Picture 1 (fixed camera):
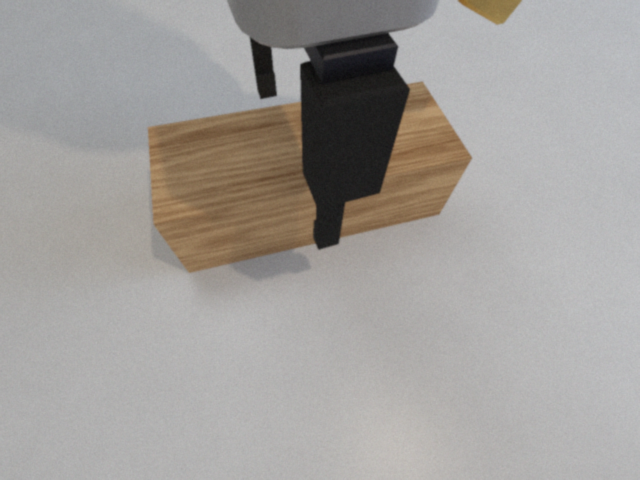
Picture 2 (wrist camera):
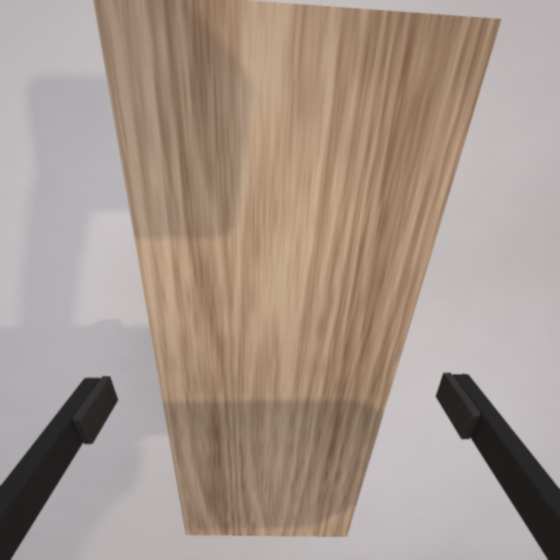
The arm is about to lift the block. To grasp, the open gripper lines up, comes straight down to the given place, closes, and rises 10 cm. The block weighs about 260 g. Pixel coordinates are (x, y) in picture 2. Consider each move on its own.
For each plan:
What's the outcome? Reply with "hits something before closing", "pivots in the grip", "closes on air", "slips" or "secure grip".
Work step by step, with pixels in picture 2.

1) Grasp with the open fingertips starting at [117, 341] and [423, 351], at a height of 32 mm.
Way in: clear.
The fingers overlap it by 17 mm from their tips.
Width at the pads: 58 mm
Once gripped, the pads press on it head-on.
Weight: about 260 g
Center of mass: [276, 328], 2 mm horizontally from the middle of where it's gripped
The pads can hold that.
Answer: secure grip

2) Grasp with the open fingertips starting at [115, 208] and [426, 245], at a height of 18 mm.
Way in: clear.
The fingers overlap it by 32 mm from their tips.
Width at the pads: 59 mm
Once gripped, the pads press on it about 5° from head-on.
Weight: about 260 g
Center of mass: [276, 328], 32 mm horizontally from the middle of where it's gripped
The pads can hold that.
Answer: secure grip

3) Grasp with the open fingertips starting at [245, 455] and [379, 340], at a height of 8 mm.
Way in: clear.
The fingers overlap it by 42 mm from their tips.
They meet a corner or a slope.
That's too steep for friction to hold.
Answer: slips
